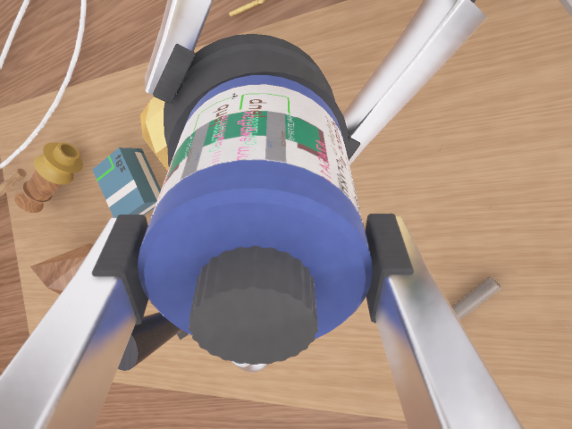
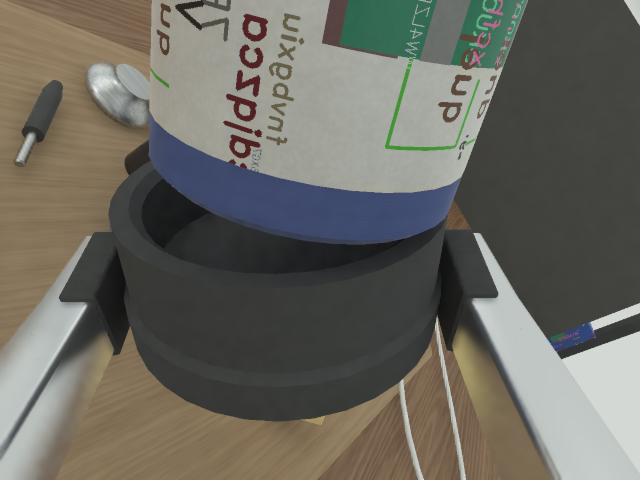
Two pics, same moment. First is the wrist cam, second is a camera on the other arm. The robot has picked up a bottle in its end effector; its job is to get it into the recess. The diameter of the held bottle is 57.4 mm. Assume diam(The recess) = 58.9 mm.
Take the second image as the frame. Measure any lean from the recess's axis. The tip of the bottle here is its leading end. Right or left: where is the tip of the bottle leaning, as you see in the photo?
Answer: left
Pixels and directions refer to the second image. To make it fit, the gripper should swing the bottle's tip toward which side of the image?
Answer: Right
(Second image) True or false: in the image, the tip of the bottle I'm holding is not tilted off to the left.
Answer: False
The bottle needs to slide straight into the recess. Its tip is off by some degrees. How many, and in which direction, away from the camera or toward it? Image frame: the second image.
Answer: 3 degrees, toward the camera.
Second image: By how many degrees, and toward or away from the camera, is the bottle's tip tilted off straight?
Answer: 3 degrees, toward the camera.
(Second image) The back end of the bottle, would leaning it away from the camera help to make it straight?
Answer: No
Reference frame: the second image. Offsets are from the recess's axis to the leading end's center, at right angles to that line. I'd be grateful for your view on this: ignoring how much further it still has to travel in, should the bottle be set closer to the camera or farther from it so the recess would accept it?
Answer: farther
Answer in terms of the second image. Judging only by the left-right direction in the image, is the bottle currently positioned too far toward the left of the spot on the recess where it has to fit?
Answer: No
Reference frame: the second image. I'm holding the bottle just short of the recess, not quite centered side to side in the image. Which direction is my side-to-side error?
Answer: Rightward.
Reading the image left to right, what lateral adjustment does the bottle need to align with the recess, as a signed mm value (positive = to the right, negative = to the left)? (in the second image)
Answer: -4.4 mm
